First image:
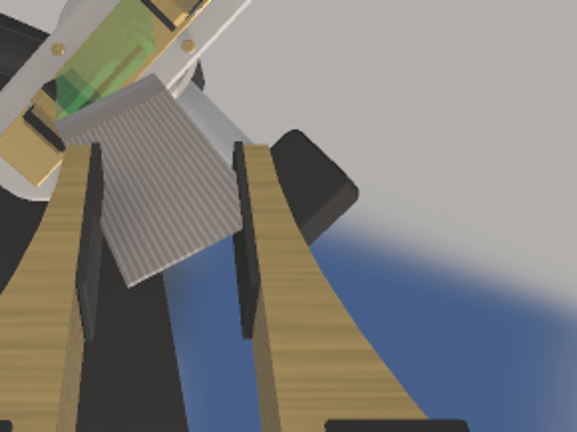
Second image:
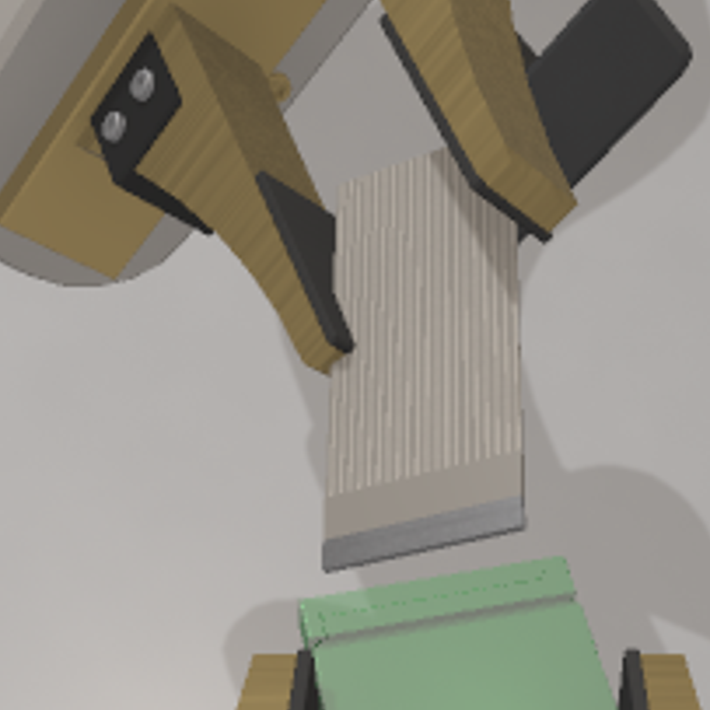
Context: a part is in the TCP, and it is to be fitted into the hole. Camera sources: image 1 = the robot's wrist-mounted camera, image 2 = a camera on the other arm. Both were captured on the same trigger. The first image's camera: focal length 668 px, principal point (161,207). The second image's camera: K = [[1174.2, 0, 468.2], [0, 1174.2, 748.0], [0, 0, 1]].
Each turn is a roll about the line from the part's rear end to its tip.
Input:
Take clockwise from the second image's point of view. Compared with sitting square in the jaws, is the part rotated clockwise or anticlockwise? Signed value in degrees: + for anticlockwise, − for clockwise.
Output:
-20
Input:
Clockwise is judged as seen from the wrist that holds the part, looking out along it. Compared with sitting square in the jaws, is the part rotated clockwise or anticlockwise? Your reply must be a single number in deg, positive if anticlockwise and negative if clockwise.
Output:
20
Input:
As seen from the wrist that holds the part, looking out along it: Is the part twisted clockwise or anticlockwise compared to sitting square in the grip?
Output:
Anticlockwise
